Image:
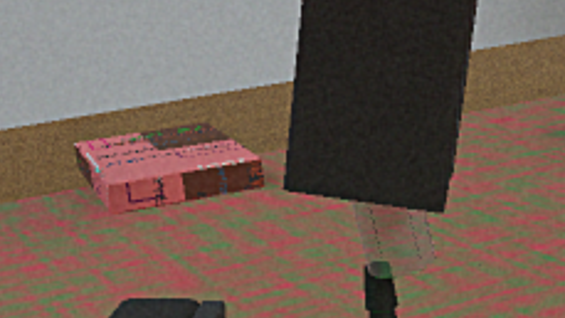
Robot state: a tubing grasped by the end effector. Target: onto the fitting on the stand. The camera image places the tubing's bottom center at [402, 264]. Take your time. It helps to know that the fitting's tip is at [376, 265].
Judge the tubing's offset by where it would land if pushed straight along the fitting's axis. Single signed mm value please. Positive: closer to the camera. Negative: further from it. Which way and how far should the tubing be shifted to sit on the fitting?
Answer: -3
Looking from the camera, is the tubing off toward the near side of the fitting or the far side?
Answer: Near side
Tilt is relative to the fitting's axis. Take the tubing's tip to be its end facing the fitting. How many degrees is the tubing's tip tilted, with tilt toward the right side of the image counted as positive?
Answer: 6.8°
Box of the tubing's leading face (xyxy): [369, 250, 435, 279]
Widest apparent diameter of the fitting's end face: 26 px
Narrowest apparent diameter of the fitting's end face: 8 px
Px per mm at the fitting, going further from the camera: 2.2
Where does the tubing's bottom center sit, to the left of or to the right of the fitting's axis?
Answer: Right
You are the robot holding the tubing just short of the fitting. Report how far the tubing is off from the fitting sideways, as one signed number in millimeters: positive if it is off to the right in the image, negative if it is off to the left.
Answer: +3 mm
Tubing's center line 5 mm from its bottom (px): [394, 230]
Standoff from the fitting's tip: 1 mm
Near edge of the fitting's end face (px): [377, 269]
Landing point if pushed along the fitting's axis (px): [403, 270]
